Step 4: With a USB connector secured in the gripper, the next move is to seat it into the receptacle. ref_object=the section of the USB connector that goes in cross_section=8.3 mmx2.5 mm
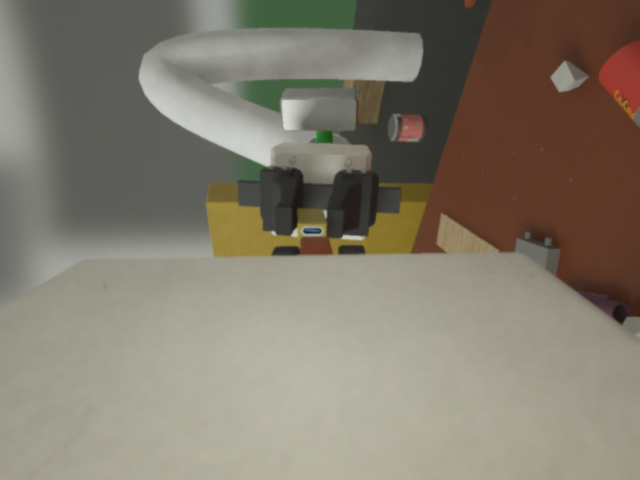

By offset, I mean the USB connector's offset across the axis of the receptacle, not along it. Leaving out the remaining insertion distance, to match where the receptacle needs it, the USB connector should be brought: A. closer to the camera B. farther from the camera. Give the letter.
B
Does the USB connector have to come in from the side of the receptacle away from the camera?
No
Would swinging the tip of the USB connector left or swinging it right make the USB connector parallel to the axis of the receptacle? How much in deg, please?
0.3° left
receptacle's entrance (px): (312, 231)
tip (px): (313, 239)
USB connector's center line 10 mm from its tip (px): (314, 248)
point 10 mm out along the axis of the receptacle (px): (313, 238)
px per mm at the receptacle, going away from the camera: 2.1
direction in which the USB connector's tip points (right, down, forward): [-0.06, -0.32, 0.94]
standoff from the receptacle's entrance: 29.2 mm
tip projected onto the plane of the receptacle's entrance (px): (310, 218)
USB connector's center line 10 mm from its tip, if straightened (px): (315, 248)
